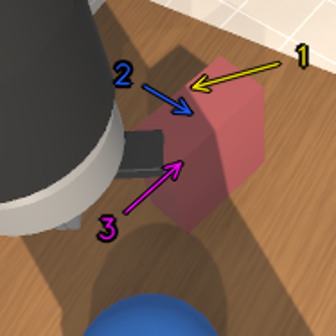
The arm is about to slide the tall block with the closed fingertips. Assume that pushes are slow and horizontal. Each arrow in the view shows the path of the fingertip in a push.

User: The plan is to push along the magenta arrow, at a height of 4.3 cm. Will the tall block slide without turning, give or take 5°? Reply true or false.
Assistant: true
